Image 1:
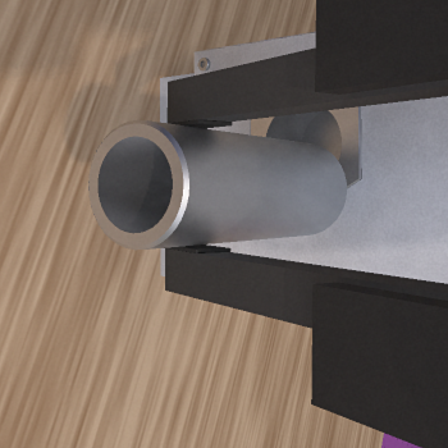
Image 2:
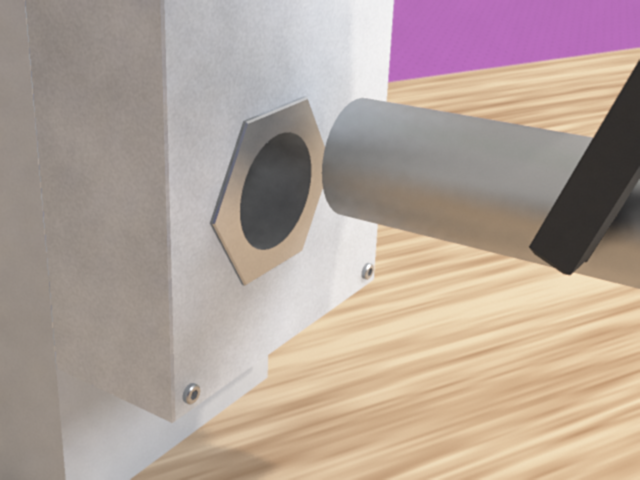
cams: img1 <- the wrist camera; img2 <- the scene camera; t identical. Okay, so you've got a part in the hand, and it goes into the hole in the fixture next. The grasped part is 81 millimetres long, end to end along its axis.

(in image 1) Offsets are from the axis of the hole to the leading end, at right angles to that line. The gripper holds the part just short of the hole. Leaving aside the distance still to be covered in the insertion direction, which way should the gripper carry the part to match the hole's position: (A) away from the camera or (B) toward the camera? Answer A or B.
A
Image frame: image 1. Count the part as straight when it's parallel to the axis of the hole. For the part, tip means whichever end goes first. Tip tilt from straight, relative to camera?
3.4° away from the camera.
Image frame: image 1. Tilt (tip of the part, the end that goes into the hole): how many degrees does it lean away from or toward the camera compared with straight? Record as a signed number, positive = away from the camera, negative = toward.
3.4°
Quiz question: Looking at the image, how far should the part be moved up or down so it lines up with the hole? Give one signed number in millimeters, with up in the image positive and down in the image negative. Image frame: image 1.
+14.0 mm
